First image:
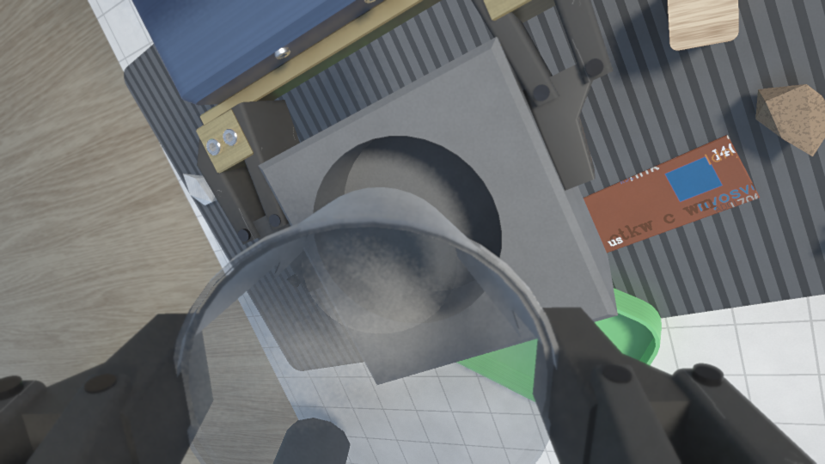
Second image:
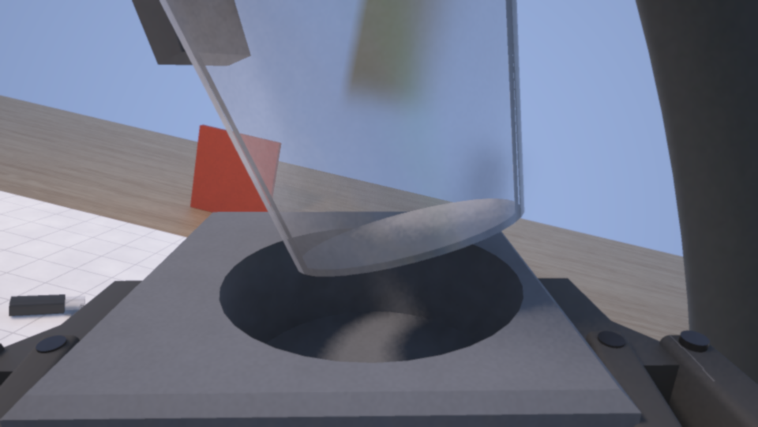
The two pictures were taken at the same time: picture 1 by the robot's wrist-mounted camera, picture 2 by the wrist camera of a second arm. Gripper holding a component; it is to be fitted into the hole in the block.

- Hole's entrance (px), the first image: [402, 234]
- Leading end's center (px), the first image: [380, 264]
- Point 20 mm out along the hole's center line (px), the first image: [382, 256]
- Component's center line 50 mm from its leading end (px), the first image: [373, 354]
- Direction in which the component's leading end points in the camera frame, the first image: [-0.03, -0.35, 0.94]
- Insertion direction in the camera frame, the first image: [0.28, -0.31, 0.91]
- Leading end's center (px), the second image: [408, 233]
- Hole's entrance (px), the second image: [371, 275]
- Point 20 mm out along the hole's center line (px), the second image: [371, 186]
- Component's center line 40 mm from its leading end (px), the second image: [360, 53]
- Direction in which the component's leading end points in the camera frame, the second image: [0.26, 0.96, 0.14]
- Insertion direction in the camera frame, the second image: [0.00, 0.95, 0.30]
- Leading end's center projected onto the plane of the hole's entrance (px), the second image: [407, 266]
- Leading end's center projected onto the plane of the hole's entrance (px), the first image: [388, 256]
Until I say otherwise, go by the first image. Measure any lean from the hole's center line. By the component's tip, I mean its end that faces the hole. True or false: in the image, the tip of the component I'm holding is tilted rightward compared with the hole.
False
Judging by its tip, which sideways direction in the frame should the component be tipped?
Right
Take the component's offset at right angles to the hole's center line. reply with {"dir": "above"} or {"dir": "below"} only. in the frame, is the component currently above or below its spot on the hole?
{"dir": "below"}
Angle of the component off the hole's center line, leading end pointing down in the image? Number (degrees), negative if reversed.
-1
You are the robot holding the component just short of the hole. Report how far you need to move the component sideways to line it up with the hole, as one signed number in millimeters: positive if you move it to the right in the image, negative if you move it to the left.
+5.0 mm
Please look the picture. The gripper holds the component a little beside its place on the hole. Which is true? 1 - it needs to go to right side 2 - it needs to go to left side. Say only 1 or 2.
1
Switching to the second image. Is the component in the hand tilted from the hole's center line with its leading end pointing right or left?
Right
